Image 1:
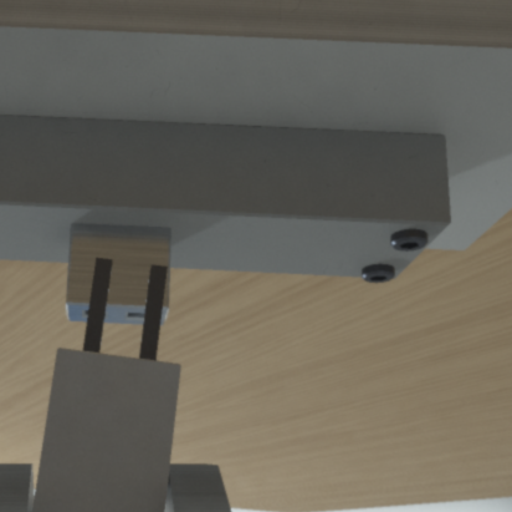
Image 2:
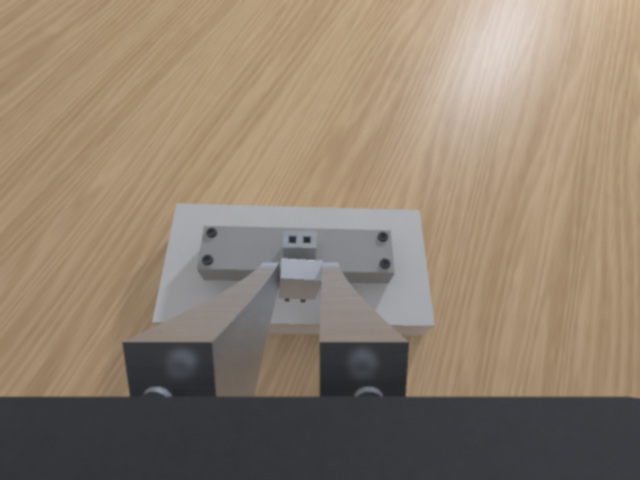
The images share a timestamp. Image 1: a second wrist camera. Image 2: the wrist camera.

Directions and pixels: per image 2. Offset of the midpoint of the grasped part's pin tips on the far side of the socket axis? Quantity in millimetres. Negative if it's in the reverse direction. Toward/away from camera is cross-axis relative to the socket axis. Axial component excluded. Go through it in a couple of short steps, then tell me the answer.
Image 2: leading end at (294, 299), socket at (299, 239)
Image 1: leading end at (131, 264), socket at (116, 315)
Let g be the gap along the axis, d the offset away from image 2's camera, and s the offset to the right in image 2
s ≈ -3.3 mm
In image 2 it looks -30.1 mm out along the axis: 0.45 g + 0.89 d + 0.02 s = -30.1
In image 1 it looks -7.5 mm out along the axis: 0.95 g + 0.3 d + 0.01 s = -7.5
Solving: g = 3.3 mm, d = -35.4 mm
Answer: -35.4

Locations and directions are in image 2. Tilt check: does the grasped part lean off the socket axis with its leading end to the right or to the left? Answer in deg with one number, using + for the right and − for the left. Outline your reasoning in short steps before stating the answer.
Leading end at (294, 299)
30 mm back along its center line: (299, 278)
If it were straight, that would be at (293, 278)
The difference has a component of 5.9 px to the right
At about 2.34 px/mm, that's 5.9 / 2.34 = 2.5 mm
Its tail end leans asin(2.5 / 30) = 5° that way, so its leading end points to the left
Answer: -5
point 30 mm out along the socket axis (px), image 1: (108, 478)
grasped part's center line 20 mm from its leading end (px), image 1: (113, 398)
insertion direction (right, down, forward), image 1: [0.06, -0.96, 0.27]
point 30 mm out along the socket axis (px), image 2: (299, 211)
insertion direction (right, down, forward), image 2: [-0.05, 0.45, 0.89]
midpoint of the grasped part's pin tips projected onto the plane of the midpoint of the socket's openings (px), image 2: (294, 301)
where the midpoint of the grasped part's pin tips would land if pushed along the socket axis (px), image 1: (132, 244)
